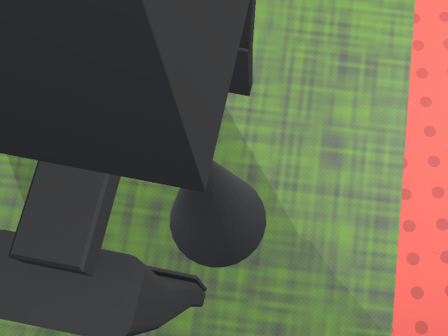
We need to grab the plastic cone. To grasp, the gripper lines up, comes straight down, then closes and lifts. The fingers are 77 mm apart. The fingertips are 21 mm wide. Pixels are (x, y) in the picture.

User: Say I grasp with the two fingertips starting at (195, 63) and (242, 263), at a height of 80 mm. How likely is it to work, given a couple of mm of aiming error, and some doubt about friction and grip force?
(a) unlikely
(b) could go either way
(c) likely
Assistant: b
